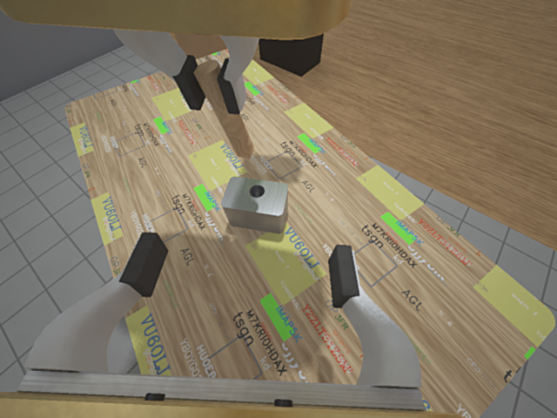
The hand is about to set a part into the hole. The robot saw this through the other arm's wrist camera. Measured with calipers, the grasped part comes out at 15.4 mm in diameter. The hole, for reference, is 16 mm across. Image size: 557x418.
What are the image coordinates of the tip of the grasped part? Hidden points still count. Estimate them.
(248, 158)
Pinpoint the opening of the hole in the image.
(257, 191)
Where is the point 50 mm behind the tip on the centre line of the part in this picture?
(223, 104)
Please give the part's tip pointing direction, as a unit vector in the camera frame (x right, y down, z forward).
[0.23, 0.52, 0.82]
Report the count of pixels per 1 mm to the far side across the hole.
0.8
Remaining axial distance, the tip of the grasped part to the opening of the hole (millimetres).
53 mm
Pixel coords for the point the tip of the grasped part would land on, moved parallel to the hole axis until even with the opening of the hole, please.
(255, 194)
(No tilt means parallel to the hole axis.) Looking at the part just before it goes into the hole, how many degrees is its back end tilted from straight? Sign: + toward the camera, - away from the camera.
-3.6°
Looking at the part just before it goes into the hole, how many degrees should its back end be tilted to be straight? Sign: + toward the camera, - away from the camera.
+3.6°
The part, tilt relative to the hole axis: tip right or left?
right
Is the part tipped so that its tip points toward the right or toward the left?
Its tip points toward the right.
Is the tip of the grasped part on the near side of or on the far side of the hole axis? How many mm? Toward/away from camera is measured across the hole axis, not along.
near side, 4 mm
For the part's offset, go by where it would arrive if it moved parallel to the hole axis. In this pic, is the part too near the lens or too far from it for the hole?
Too near
